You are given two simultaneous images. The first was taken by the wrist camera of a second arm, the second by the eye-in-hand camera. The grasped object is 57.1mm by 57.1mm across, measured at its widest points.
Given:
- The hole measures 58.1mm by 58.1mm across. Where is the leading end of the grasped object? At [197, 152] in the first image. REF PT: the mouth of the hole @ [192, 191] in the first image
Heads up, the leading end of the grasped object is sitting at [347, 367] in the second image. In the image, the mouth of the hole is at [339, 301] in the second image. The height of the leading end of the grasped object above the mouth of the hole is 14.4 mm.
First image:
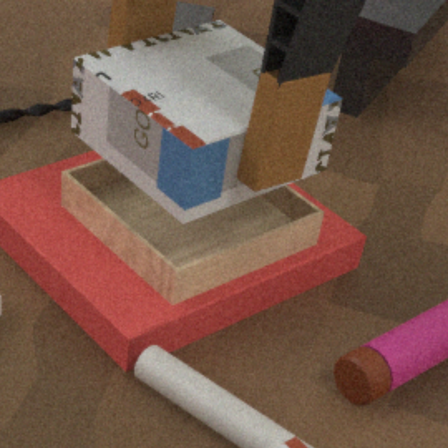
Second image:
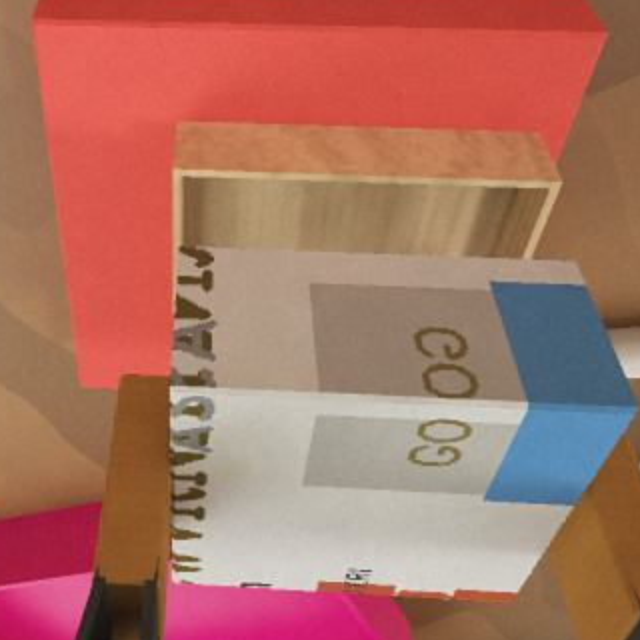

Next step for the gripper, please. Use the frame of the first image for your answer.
It's lined up and straight, so push it straight in.
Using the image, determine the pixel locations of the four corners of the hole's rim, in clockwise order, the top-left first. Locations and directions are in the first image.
[67, 172], [205, 128], [318, 211], [177, 267]
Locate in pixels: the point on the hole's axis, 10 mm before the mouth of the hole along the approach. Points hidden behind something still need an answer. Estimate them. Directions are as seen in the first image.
[196, 164]
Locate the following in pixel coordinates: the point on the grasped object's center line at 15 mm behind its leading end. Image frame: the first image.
[203, 108]
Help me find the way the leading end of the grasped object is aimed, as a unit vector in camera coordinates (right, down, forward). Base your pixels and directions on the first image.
[-0.09, 0.70, 0.71]
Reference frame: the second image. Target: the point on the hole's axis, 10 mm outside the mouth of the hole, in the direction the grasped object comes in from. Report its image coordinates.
[345, 346]
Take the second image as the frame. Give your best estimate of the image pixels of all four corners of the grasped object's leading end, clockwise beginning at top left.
[183, 246], [568, 260], [475, 461], [182, 446]
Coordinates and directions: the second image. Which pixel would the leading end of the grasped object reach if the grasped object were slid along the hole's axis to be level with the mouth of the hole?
[339, 301]
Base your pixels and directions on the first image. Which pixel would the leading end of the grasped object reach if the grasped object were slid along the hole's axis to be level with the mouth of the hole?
[192, 191]
